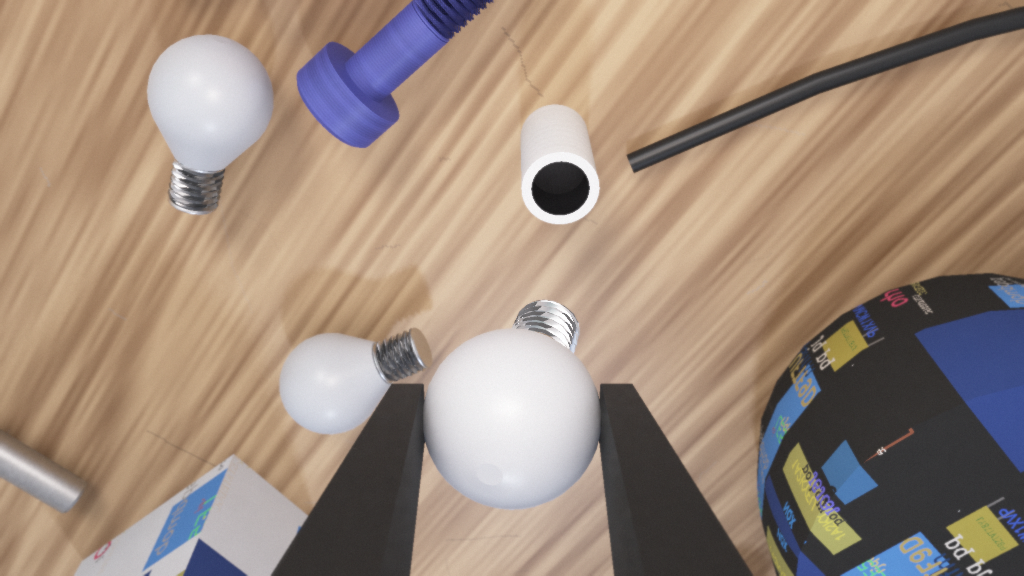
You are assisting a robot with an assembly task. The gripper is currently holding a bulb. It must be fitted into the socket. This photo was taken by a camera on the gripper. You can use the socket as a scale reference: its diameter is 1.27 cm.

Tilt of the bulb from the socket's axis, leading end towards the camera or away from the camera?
Away
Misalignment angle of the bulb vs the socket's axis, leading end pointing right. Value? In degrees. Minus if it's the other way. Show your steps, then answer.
Leading end at (547, 327)
30 mm back along its center line: (508, 426)
If it were straight, that would be at (554, 432)
The difference has a component of 45.8 px left
At about 6.69 px/mm, that's 45.8 / 6.69 = 6.8 mm
Its back end leans asin(6.8 / 30) = 13° that way, so its leading end points right
Final answer: 13
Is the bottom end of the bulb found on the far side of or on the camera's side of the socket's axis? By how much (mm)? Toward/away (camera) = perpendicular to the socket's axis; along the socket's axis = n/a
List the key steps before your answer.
Leading end at (547, 327), socket at (560, 188)
Gap along the axis ≈ 42.7 mm
Pushed straight in, it lands at (541, 225)
Its miss has a component of 34.5 px away from the camera
Scale that way ≈ 4.21 px/mm
Offset = 34.5 / 4.21 = 8.2 mm
Final answer: Far side, 8.2 mm
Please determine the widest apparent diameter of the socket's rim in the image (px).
59 px
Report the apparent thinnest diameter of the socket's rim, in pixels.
54 px
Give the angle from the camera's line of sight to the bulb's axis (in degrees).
32°
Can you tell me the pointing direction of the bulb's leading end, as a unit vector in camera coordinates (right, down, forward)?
[0.23, -0.46, 0.86]
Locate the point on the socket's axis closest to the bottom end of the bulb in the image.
(572, 284)
